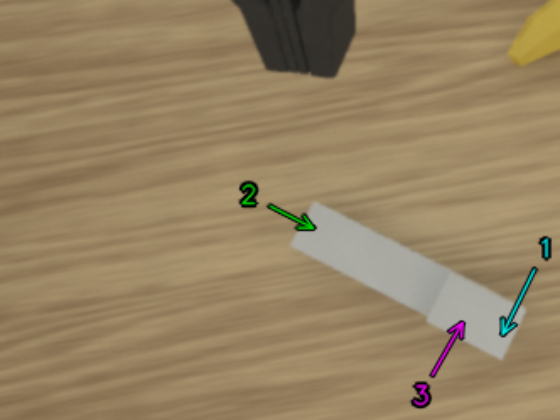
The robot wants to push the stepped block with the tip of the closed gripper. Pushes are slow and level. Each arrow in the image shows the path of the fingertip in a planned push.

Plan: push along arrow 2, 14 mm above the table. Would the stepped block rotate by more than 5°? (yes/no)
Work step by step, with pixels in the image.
The push goes from (269, 206) to (312, 228).
In the image, it goes mostly right.
The center of mass is at (427, 287).
The push's line passes through the center of mass.
Pushing right, through the center of mass, slides it with almost no turn.
Answer: no
